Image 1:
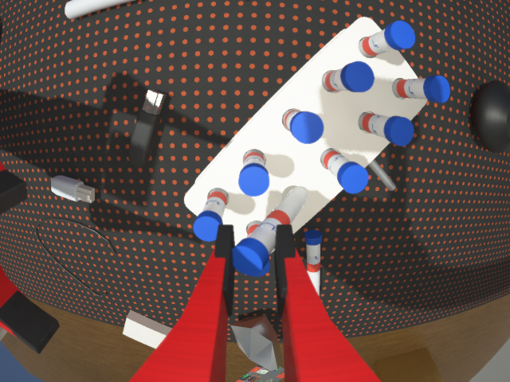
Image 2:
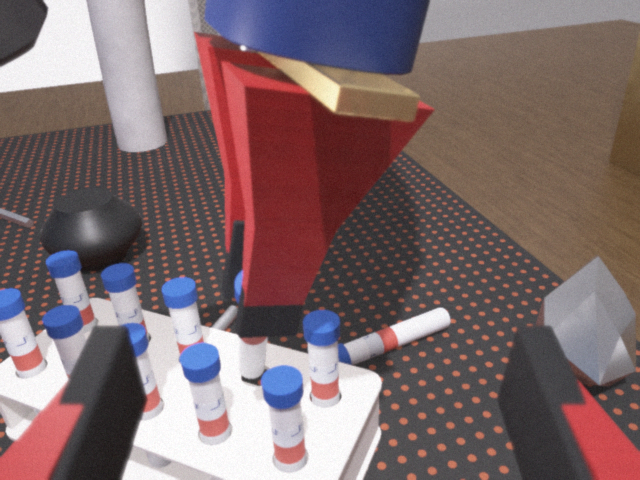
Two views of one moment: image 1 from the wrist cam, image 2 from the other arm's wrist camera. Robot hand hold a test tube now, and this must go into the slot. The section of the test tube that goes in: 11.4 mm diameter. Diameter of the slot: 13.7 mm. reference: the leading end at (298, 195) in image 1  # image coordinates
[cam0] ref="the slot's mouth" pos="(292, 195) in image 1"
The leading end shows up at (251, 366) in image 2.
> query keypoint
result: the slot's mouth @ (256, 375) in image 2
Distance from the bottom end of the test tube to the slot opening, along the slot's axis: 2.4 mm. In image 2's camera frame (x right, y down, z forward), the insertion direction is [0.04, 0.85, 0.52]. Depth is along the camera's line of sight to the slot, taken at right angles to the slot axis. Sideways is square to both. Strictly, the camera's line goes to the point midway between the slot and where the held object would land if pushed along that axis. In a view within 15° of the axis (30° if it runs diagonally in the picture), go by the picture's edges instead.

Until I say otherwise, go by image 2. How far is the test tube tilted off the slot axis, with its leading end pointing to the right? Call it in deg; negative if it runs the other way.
-5

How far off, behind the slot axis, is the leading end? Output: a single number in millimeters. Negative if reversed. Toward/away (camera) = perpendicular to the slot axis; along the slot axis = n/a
3.1

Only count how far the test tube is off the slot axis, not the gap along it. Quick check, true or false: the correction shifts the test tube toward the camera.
True

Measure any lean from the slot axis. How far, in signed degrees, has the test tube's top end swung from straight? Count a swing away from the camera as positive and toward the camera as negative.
-25°

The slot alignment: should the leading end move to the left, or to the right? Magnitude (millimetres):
1.6 mm right

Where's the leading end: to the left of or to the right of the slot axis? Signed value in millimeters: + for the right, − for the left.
-1.6
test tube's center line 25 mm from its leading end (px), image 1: (285, 212)
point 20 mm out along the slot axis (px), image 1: (297, 209)
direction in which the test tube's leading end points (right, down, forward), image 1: [0.43, -0.34, 0.84]
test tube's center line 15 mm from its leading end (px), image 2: (252, 352)
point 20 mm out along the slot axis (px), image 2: (251, 339)
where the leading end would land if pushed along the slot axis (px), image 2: (252, 370)
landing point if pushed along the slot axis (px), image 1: (298, 194)
